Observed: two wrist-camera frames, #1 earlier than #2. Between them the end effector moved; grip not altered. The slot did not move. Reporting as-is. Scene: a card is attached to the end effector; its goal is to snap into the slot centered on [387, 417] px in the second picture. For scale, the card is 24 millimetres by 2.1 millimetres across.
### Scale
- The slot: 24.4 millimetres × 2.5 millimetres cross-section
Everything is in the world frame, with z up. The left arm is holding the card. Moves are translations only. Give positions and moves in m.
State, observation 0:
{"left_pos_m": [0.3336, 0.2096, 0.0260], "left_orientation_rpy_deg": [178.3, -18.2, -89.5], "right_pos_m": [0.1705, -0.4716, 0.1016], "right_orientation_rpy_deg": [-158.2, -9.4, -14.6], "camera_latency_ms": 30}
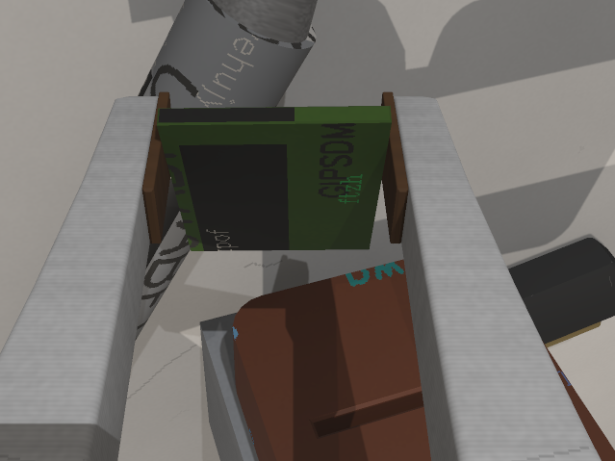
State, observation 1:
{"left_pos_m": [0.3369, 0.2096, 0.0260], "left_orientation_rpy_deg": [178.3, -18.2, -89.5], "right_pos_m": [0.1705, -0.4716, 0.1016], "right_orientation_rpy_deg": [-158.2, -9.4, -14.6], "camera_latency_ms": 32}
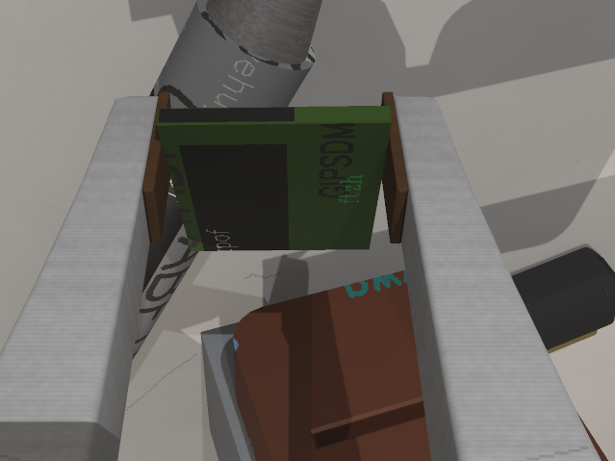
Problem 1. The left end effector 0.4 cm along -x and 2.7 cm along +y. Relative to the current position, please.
[-0.0040, 0.0270, 0.0000]
